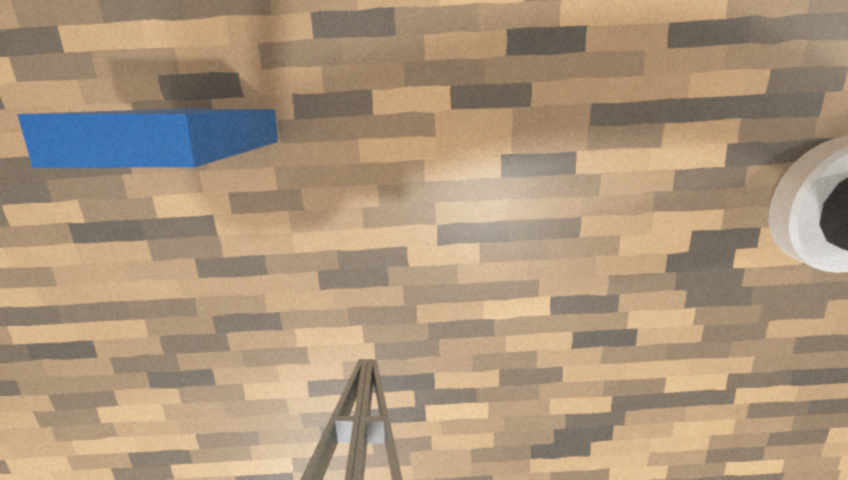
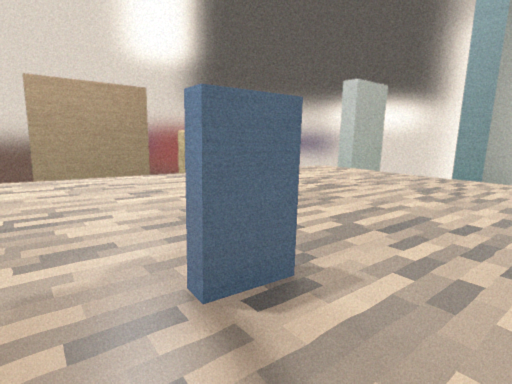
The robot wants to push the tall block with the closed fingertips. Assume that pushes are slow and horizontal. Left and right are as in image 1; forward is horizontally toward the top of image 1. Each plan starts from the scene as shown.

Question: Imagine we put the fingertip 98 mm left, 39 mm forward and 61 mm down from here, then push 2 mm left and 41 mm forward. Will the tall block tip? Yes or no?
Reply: Yes

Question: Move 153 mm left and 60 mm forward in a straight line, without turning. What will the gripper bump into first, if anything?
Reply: Nothing
